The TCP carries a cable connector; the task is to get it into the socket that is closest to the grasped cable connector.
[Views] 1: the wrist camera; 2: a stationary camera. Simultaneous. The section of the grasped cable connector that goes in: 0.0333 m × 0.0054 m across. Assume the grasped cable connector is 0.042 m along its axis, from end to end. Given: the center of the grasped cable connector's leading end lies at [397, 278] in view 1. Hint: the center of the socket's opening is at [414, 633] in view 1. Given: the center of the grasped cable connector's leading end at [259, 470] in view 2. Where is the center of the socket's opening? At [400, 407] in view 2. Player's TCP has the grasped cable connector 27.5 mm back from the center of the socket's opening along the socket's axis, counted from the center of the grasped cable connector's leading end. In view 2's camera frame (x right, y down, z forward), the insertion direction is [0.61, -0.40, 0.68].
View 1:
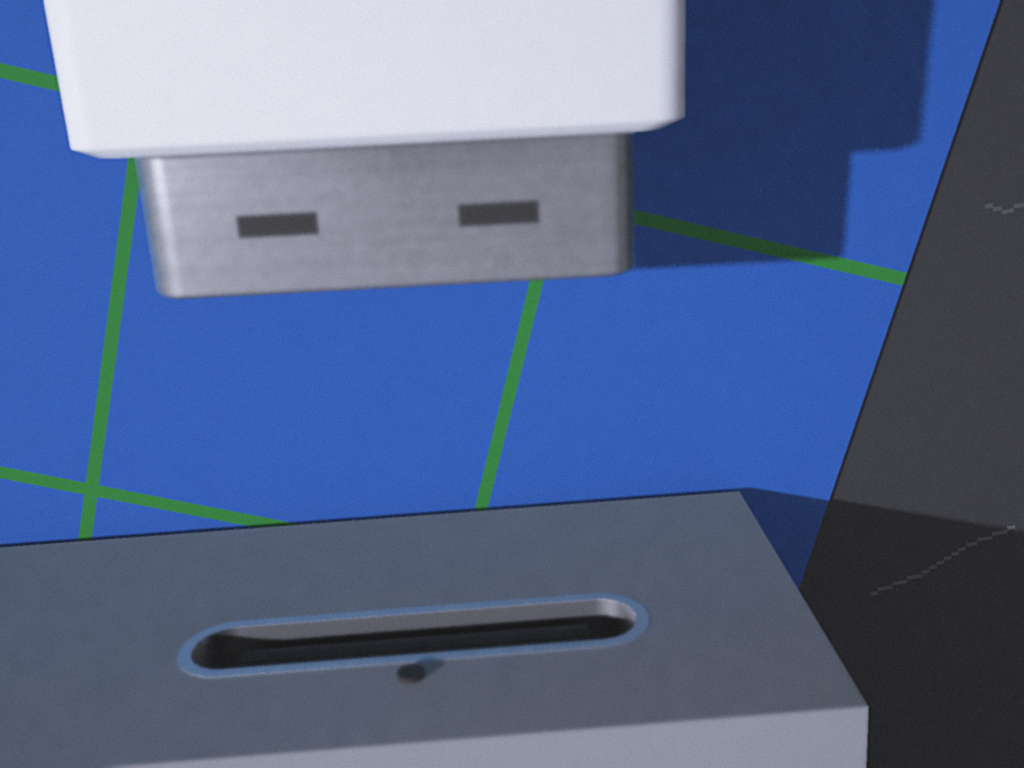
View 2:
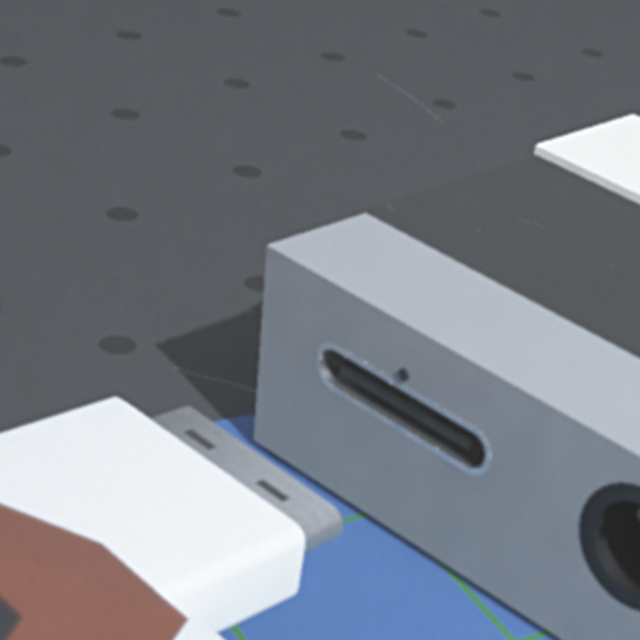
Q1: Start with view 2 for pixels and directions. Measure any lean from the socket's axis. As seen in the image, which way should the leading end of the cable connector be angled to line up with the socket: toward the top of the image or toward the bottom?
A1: top
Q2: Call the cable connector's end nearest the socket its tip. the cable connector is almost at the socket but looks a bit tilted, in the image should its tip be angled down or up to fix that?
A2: its tip should be angled up.
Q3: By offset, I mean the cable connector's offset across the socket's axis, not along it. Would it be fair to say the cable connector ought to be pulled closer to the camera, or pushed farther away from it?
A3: pulled
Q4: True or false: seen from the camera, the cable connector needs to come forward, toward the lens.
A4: True
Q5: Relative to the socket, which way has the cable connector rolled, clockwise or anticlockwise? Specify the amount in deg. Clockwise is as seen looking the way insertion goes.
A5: Clockwise, 1 degree
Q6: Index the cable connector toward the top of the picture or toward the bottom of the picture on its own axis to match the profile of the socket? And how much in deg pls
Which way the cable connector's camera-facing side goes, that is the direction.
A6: Up, 1 degree
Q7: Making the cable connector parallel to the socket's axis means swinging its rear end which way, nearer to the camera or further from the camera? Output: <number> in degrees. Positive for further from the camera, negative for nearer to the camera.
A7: 1
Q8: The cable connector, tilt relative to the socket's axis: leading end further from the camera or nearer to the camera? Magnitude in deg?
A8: Further, 1 degree
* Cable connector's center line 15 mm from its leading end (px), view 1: [378, 55]
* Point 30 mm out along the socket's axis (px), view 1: [374, 246]
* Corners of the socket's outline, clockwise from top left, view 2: [323, 343], [487, 440], [480, 475], [319, 377]
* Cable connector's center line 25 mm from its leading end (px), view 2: [112, 529]
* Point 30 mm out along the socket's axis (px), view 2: [252, 476]
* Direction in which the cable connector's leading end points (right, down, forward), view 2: [0.62, -0.36, 0.70]
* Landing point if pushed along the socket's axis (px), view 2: [393, 408]
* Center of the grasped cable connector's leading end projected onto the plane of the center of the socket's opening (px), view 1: [431, 626]
